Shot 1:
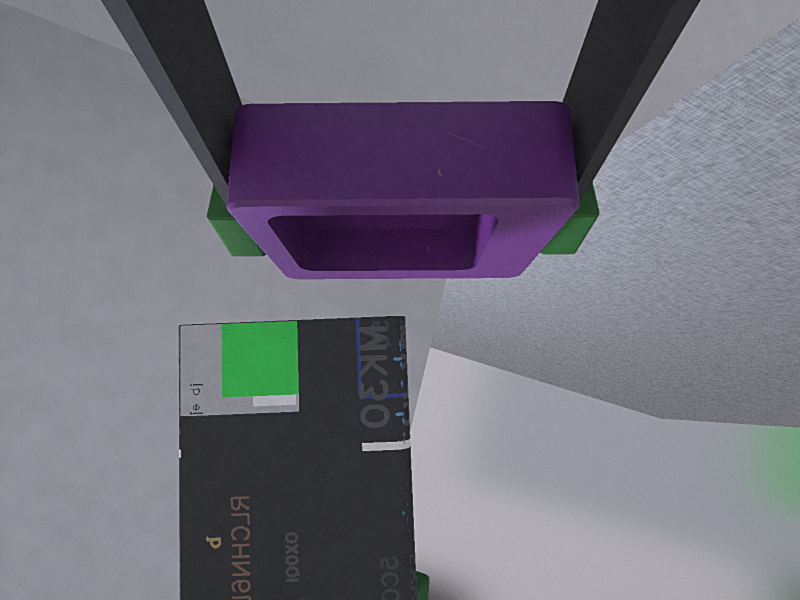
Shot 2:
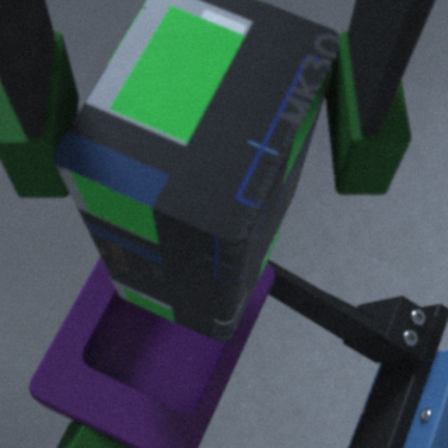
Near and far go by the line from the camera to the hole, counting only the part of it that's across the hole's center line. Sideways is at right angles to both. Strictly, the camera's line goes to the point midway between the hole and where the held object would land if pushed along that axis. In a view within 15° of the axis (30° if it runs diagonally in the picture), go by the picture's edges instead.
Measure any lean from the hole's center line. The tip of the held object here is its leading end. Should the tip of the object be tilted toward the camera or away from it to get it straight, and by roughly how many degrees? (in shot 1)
Away from the camera, 8°

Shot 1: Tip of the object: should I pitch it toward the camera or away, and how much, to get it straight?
Away, 8°

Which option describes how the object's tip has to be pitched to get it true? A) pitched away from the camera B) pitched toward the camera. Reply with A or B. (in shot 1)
A

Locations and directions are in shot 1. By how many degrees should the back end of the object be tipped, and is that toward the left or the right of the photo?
3°, toward the left.

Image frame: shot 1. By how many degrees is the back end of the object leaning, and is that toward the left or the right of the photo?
3°, toward the right.

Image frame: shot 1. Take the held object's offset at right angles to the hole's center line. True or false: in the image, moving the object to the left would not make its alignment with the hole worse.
False

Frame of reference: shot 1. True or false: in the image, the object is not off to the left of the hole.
False

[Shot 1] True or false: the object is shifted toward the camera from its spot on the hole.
False

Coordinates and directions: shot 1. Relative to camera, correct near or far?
Near

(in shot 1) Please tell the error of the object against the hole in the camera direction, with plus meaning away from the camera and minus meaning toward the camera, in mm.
+2.2 mm
